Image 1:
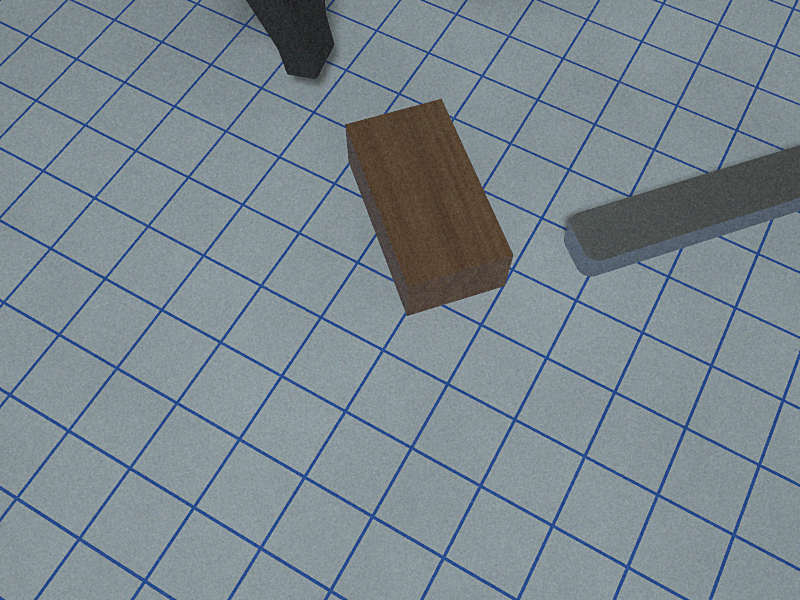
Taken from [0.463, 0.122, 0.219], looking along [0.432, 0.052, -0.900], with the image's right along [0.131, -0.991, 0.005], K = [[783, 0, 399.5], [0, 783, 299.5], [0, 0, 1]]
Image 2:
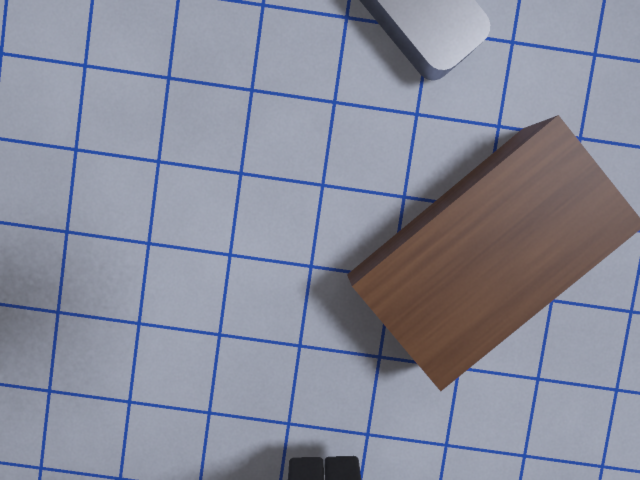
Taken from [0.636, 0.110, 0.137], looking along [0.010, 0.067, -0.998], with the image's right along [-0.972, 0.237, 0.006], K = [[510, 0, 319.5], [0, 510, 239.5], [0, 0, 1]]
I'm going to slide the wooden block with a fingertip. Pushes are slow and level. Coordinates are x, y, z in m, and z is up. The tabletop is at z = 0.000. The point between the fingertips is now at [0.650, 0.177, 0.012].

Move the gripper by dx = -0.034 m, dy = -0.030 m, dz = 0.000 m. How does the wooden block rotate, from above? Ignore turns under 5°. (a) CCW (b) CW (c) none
c

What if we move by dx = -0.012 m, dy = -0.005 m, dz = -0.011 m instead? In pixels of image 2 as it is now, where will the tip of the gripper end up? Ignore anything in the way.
[363, 428]

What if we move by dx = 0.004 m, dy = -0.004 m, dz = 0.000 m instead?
[304, 465]
